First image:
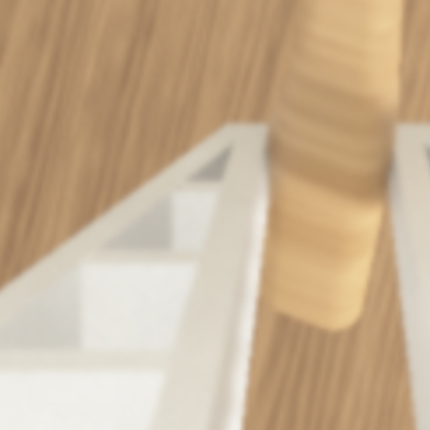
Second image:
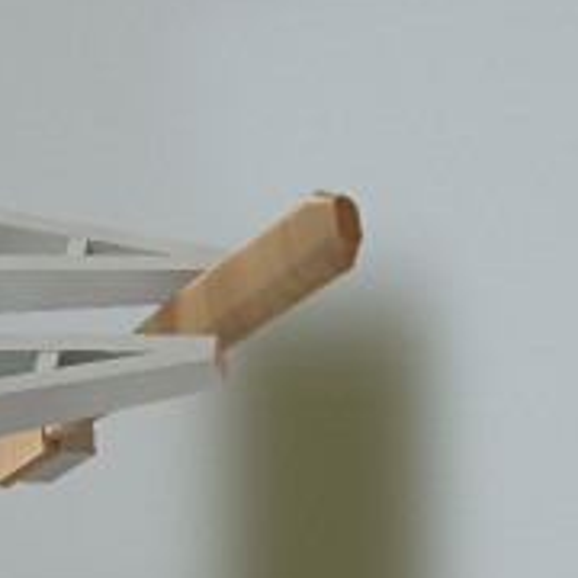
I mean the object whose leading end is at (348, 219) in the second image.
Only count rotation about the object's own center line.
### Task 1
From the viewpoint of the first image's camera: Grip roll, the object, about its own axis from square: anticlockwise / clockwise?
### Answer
Clockwise
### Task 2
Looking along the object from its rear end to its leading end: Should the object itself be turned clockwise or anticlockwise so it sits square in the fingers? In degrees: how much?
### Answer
Anticlockwise, 20 deg
